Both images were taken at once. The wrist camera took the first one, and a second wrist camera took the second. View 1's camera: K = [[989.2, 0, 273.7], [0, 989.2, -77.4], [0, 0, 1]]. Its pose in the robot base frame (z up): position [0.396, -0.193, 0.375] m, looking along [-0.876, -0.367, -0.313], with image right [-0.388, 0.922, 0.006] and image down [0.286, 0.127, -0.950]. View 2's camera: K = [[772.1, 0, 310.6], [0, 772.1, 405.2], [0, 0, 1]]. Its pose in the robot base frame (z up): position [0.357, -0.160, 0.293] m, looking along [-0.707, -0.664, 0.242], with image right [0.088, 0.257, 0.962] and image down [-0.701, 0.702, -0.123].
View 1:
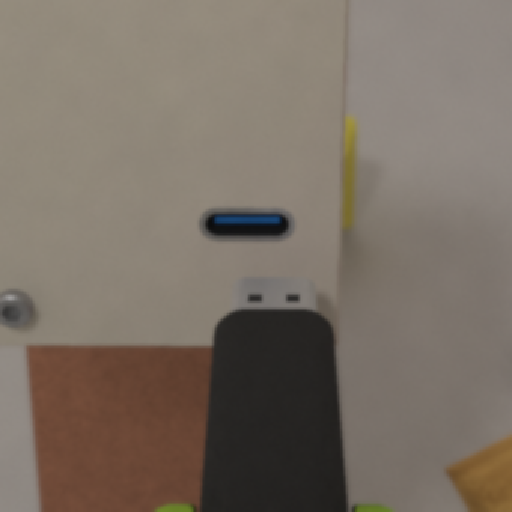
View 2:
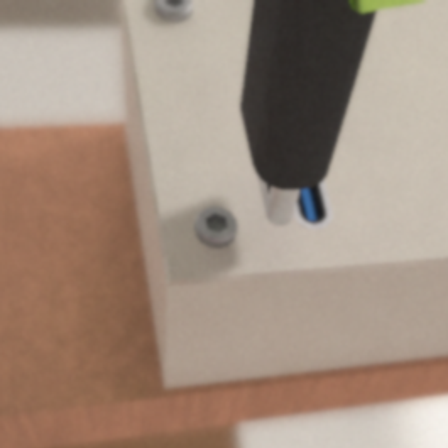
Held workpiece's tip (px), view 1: (273, 286)
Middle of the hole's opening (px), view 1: (247, 224)
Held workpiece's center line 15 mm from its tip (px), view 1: (274, 402)
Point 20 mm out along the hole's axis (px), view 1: (241, 369)
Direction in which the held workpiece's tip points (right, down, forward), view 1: [0.00, -0.32, 0.95]
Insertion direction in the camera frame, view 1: [0.00, -0.31, 0.95]
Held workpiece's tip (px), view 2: (273, 190)
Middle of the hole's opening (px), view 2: (307, 188)
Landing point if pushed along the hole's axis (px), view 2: (268, 214)
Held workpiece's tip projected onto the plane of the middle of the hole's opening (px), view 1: (273, 262)

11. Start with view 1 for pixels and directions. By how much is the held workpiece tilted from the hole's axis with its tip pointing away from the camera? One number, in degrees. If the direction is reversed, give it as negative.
-0.3

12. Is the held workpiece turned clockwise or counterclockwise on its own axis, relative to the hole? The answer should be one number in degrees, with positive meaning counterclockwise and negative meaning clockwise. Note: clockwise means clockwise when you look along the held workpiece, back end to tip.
0.3

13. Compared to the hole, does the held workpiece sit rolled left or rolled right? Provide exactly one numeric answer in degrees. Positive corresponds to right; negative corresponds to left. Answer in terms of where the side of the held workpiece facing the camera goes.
-0.3

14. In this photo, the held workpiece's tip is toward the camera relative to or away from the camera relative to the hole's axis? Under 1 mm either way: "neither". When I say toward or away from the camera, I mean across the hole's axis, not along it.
Away

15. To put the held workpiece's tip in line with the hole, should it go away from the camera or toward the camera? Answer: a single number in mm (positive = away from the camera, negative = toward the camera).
-5

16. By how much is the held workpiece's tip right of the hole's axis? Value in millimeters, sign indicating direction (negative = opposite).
3

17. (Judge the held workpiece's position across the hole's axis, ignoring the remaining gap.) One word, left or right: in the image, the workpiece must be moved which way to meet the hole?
left

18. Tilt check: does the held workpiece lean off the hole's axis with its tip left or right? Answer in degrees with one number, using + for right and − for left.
0.0
